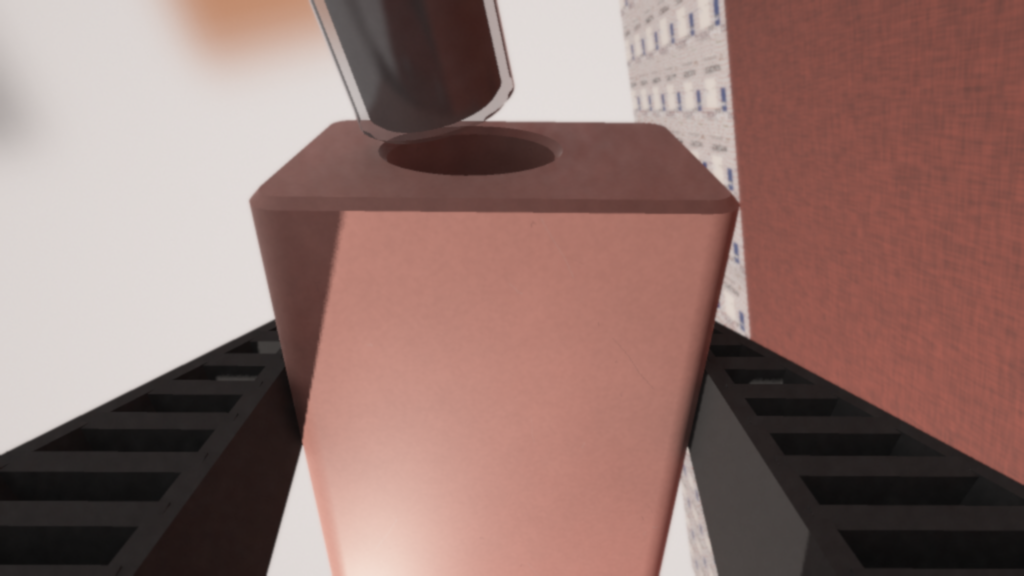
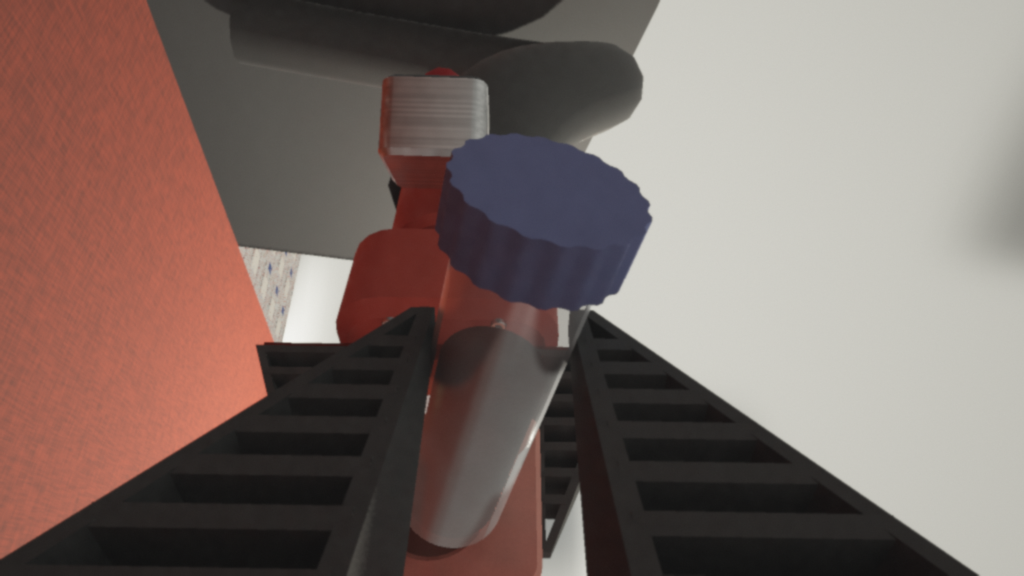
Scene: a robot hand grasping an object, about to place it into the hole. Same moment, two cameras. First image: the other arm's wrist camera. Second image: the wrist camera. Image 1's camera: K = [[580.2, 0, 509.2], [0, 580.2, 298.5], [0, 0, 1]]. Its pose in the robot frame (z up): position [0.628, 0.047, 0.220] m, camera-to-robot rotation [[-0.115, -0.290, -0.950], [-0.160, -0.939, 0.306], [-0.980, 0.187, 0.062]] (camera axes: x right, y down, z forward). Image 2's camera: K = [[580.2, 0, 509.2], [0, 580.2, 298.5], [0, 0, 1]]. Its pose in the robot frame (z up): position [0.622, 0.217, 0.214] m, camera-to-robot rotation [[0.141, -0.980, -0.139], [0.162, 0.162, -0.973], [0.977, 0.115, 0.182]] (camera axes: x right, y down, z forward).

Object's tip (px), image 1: (438, 109)
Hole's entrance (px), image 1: (471, 147)
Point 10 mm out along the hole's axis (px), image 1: (469, 72)
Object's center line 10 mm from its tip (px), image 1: (416, 35)
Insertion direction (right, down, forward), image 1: [-0.01, 0.87, 0.49]
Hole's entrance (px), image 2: (432, 499)
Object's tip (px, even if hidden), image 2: (450, 499)
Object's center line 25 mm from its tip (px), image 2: (472, 431)
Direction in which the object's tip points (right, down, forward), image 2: [-0.23, 0.74, 0.63]
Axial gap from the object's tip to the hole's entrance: 4.9 mm
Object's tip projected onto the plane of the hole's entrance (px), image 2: (452, 507)
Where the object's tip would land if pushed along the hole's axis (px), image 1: (440, 144)
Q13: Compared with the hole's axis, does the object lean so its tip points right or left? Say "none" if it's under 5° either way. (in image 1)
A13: Right
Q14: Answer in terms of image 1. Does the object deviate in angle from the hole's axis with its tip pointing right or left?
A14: Right
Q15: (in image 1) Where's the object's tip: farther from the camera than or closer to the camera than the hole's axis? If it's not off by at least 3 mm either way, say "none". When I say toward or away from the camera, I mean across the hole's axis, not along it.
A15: none
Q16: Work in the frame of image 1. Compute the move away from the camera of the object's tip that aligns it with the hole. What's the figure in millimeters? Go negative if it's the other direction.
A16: -2.1
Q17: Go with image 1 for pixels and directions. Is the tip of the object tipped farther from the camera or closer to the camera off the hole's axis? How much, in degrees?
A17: 10° farther
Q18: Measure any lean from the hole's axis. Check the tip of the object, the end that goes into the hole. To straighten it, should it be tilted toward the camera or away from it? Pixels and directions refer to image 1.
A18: Toward the camera
